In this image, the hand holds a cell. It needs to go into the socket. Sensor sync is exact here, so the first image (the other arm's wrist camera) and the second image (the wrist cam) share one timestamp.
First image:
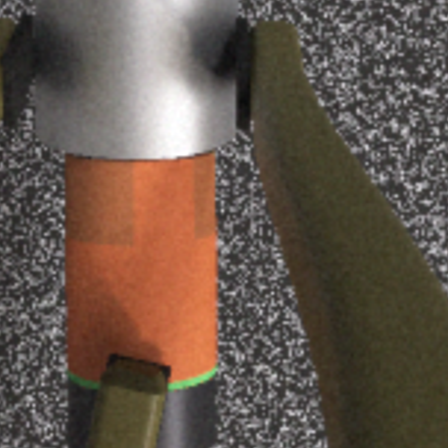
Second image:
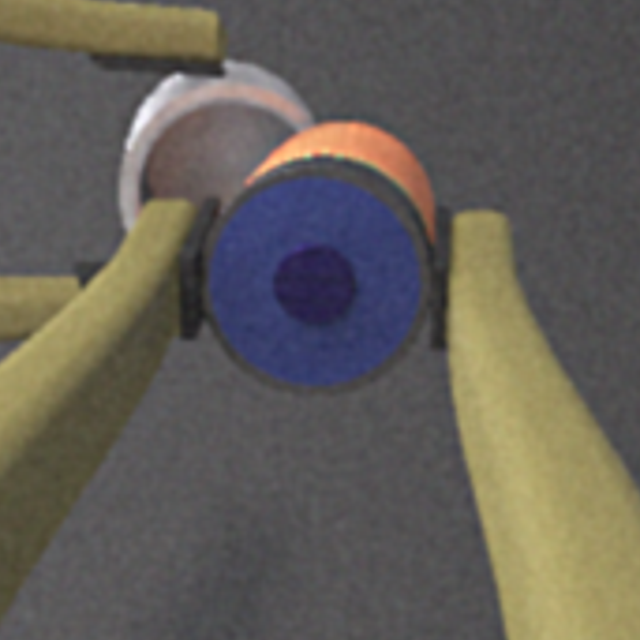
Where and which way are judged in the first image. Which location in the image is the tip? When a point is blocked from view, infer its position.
(140, 149)
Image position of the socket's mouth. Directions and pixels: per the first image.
(136, 130)
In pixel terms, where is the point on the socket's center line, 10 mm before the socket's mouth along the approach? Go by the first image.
(136, 191)
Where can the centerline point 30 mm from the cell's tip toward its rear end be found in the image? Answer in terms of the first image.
(141, 323)
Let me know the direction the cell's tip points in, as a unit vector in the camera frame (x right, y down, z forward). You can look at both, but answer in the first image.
[-0.01, -1.00, 0.01]
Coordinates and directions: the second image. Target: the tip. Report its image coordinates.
(343, 213)
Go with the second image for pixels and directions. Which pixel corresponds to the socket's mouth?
(230, 192)
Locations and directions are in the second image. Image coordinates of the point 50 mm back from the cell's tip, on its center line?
(314, 282)
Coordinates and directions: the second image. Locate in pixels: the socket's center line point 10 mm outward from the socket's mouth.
(231, 204)
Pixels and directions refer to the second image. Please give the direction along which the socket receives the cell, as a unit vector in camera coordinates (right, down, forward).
[-0.15, -0.14, 0.98]
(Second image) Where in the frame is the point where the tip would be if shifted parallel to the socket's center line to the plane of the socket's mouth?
(338, 203)
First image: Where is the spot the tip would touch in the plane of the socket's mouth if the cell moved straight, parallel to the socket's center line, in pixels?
(140, 105)
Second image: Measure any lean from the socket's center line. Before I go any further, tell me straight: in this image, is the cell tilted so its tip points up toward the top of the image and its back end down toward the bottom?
No
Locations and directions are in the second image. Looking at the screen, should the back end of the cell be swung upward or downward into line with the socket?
downward
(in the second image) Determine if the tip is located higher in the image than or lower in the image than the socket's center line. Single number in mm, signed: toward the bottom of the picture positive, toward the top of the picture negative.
2.1
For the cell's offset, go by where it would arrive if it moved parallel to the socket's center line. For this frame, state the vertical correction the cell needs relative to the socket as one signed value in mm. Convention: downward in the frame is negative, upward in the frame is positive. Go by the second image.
+2.1 mm
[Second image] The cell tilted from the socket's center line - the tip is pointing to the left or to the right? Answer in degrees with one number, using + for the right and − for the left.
9
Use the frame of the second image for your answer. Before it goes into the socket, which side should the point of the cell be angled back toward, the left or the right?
It should be angled back toward the left.
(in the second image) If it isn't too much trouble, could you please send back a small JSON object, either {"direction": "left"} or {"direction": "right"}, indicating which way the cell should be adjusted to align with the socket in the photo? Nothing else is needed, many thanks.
{"direction": "left"}
